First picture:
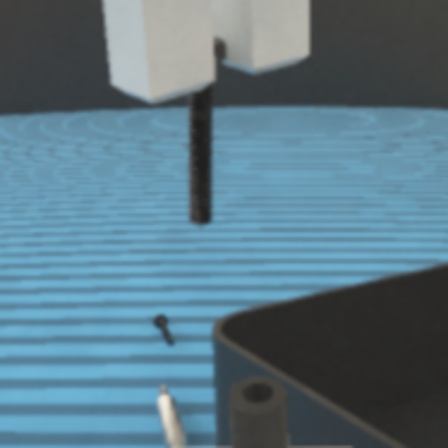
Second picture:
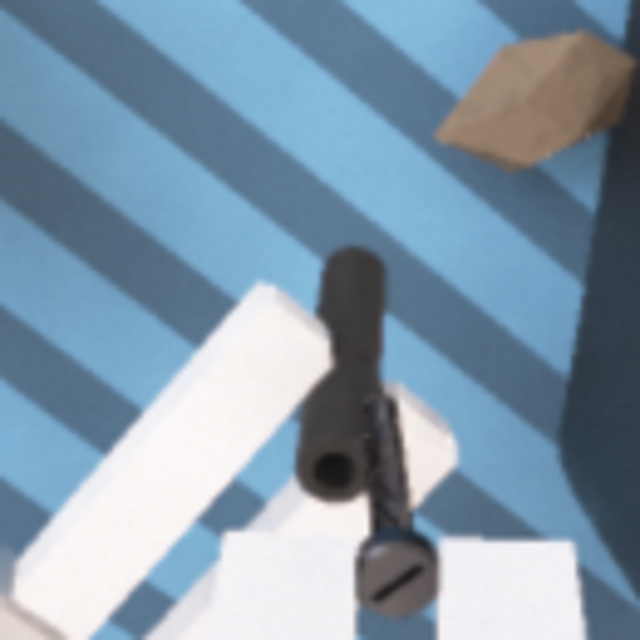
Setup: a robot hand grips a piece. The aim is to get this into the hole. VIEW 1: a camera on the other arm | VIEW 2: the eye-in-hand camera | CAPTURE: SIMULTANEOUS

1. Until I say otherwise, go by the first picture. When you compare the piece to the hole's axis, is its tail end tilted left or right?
right
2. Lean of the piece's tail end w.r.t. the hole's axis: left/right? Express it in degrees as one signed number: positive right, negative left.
+3.4
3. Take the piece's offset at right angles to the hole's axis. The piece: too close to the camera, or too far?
Too far
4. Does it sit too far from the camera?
Yes.
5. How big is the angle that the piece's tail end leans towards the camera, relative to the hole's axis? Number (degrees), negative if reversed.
-2.8
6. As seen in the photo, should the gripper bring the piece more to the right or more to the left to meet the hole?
It should bring it more to the right.
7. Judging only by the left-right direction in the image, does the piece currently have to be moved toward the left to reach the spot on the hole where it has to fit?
No
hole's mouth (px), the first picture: (258, 392)
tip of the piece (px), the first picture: (200, 221)
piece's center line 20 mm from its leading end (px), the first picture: (200, 103)
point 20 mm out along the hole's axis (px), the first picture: (254, 284)
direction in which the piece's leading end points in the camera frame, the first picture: [-0.03, 0.83, 0.56]
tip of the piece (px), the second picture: (379, 409)
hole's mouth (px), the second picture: (334, 471)
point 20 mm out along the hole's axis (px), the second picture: (325, 570)
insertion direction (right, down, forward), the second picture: [0.02, -0.45, 0.89]
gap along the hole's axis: 20.9 mm
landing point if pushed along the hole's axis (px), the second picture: (385, 316)
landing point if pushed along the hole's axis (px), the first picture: (208, 327)
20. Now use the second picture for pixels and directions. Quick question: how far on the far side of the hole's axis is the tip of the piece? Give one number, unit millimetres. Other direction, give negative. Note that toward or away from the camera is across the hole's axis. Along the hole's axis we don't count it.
-20.0
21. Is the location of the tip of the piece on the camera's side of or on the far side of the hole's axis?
camera's side
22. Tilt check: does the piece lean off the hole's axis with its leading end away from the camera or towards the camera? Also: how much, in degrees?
away, 0.4 degrees
